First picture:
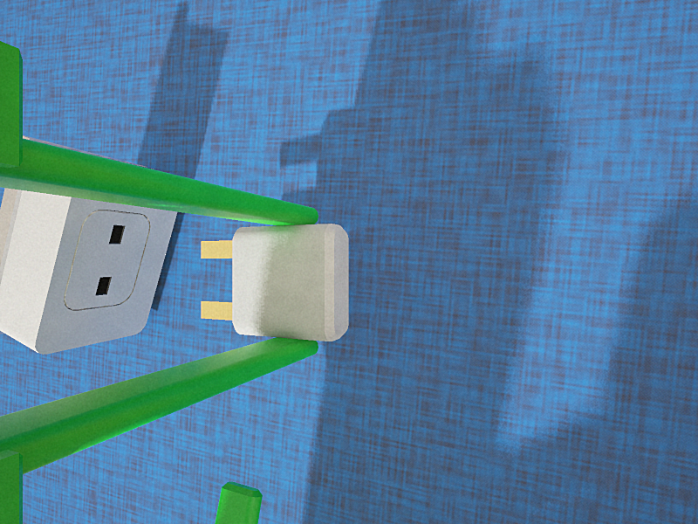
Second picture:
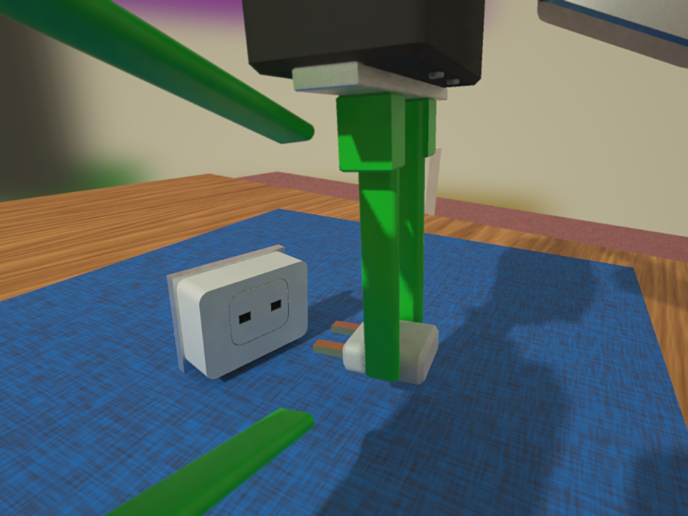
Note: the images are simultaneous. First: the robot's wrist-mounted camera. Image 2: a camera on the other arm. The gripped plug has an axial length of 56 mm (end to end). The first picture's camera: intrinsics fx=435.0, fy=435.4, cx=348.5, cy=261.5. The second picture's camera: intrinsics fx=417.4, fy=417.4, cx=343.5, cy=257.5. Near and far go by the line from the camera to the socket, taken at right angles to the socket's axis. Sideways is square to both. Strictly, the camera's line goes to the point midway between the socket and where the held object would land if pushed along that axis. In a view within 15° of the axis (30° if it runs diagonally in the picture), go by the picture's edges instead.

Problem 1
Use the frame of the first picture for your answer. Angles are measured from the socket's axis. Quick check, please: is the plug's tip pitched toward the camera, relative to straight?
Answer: No
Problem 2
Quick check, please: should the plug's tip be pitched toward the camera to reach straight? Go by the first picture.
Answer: Yes
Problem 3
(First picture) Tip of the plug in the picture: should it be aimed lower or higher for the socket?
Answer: higher
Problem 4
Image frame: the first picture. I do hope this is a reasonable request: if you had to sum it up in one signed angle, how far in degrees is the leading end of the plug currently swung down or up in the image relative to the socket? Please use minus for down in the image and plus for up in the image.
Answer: -16.9°
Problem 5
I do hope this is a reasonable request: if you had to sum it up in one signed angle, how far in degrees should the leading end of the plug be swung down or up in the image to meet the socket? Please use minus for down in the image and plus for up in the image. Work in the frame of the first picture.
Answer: +16.9°
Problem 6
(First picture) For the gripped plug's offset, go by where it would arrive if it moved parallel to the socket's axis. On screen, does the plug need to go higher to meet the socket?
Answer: No
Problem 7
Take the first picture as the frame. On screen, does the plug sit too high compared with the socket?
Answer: Yes
